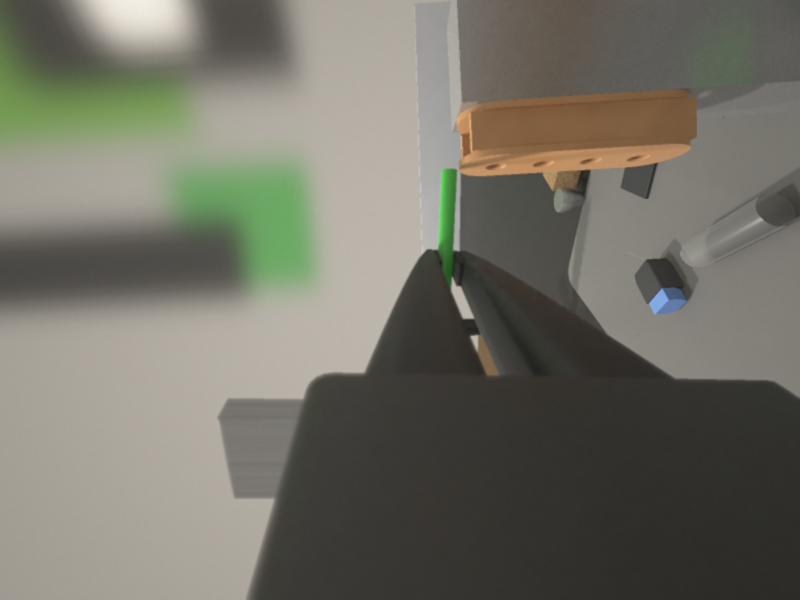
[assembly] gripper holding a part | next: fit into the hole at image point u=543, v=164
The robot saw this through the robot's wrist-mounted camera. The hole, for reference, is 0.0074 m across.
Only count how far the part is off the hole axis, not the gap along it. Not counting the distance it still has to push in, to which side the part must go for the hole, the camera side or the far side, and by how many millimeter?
To the far side, 11 mm.
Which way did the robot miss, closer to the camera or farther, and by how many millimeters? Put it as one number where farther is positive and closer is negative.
-11 mm
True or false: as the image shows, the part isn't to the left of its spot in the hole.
False
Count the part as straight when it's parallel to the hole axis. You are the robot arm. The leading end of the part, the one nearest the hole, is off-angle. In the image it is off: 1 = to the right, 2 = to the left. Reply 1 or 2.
1
